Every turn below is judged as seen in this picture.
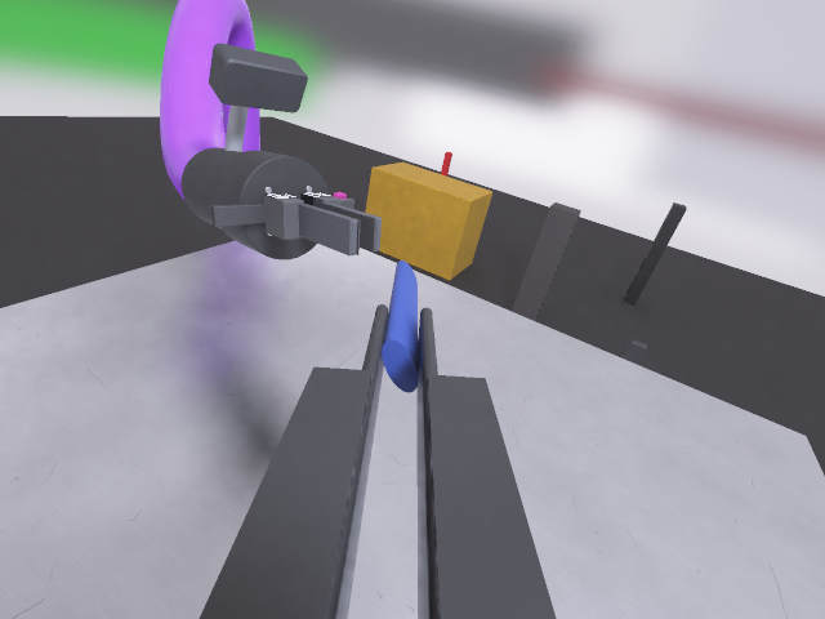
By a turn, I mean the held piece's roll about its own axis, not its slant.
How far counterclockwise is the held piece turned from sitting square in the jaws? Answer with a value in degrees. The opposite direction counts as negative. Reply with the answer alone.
+24.8
